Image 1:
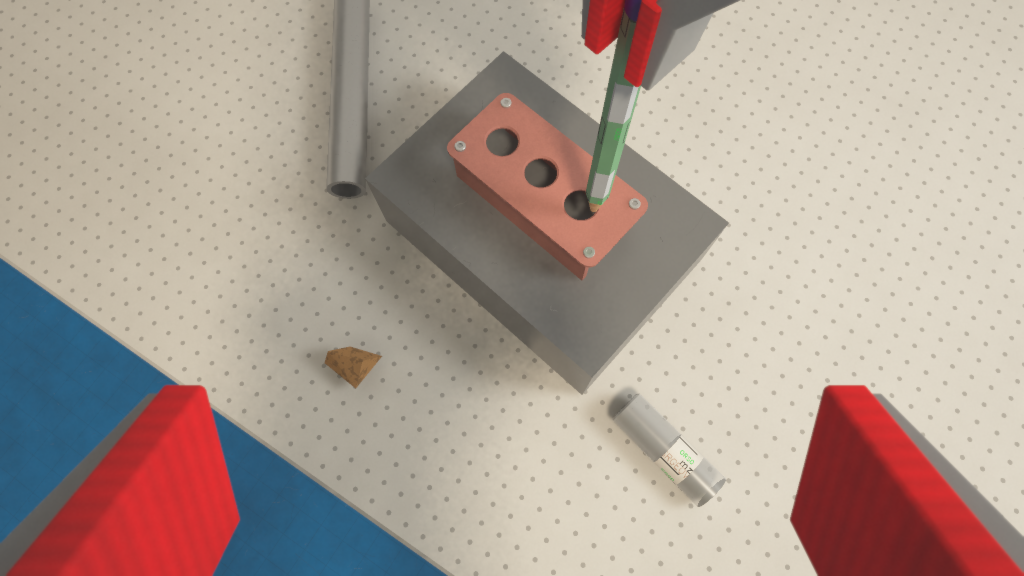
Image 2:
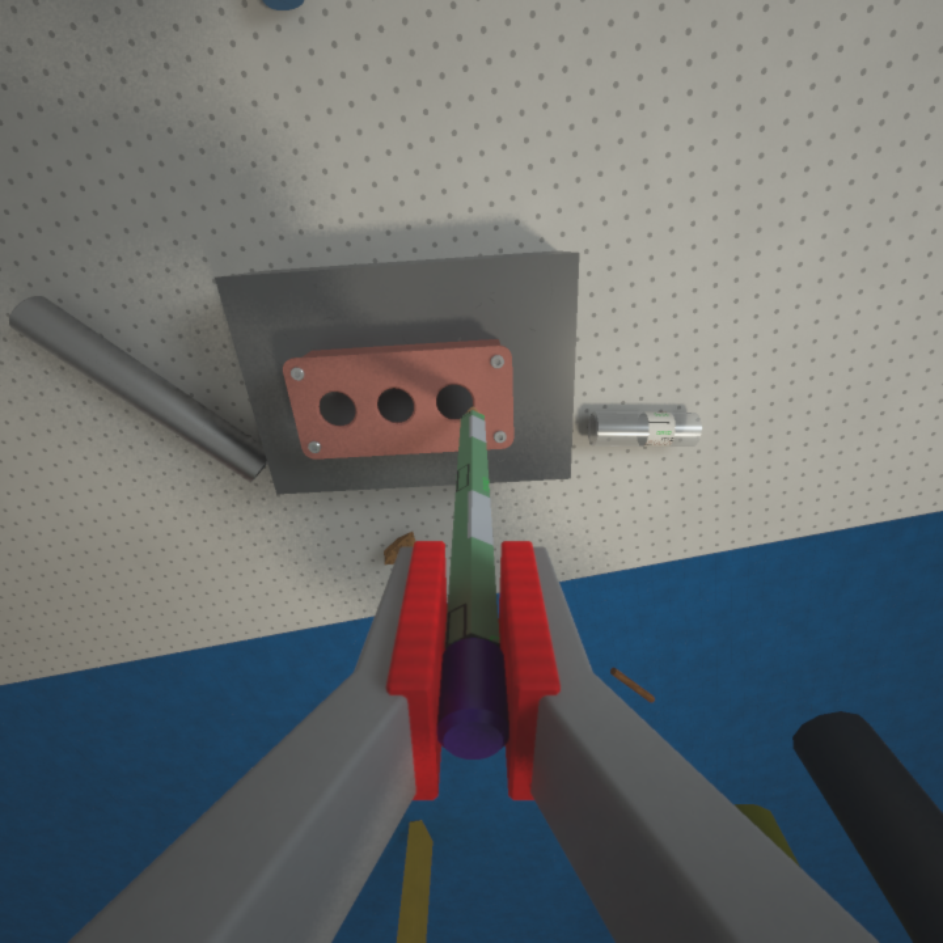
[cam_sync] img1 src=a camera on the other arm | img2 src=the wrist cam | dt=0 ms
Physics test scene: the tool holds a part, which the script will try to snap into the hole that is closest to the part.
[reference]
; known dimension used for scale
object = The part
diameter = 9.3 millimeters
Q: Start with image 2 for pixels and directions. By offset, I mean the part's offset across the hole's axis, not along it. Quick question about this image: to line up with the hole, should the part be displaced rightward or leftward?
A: It should be displaced leftward.
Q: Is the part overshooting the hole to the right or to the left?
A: right
